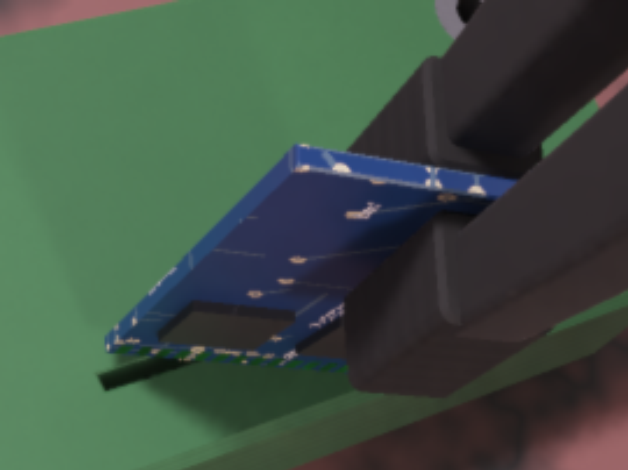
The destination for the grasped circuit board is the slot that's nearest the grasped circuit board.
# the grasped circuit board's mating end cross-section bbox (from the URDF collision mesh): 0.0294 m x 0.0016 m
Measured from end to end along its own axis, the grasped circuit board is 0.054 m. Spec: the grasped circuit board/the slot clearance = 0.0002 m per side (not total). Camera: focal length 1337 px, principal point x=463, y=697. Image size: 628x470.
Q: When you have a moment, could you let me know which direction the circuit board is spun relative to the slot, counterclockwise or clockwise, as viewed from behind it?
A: Clockwise
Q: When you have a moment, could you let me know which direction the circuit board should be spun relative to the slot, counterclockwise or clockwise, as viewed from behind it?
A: Counterclockwise
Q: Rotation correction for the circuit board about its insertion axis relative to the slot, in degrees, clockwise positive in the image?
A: -22
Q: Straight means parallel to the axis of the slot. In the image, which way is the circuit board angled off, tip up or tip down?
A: Tip up
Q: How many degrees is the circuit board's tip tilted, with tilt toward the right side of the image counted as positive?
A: -5°
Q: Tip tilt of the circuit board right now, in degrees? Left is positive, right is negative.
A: +5°
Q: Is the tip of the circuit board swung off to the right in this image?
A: No.
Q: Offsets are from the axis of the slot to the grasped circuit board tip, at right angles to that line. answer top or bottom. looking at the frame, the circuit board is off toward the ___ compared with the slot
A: bottom
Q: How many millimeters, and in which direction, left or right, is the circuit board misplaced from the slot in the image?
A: 1.3 mm, right
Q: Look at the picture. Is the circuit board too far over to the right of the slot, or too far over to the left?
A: right
